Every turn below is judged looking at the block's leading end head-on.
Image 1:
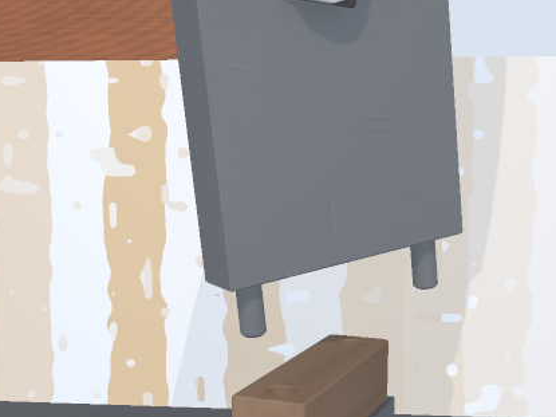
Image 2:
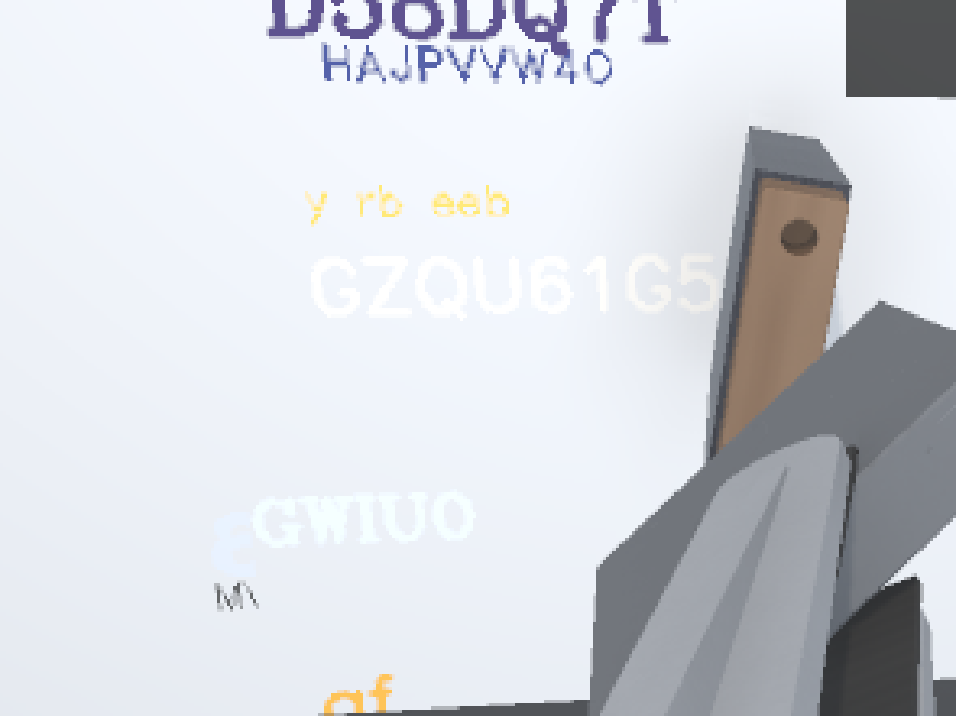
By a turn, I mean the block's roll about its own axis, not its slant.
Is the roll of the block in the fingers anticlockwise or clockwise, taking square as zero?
Clockwise

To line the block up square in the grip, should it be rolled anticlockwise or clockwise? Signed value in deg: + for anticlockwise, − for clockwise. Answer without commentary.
17
